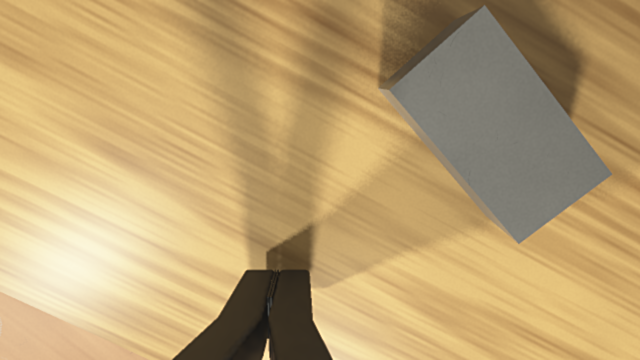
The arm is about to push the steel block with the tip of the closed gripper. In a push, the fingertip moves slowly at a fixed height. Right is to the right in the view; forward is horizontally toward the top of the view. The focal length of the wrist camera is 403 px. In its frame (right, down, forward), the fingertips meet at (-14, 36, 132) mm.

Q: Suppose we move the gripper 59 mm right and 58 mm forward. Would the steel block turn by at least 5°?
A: Yes

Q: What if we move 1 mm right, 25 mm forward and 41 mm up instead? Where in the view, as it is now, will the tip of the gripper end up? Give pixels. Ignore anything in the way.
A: (255, 280)
